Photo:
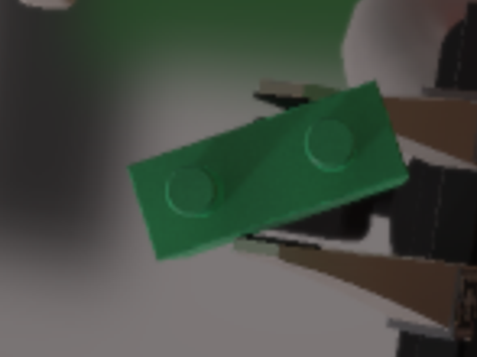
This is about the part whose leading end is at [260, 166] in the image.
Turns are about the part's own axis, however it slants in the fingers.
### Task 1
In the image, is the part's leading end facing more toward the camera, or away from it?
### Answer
Toward
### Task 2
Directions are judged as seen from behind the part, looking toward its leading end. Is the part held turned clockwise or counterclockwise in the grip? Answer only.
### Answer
Clockwise
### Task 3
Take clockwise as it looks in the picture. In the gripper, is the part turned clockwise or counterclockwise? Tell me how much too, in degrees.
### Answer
27.6 degrees counterclockwise
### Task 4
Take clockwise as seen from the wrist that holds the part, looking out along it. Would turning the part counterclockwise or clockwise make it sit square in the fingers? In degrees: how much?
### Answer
27.6 degrees counterclockwise
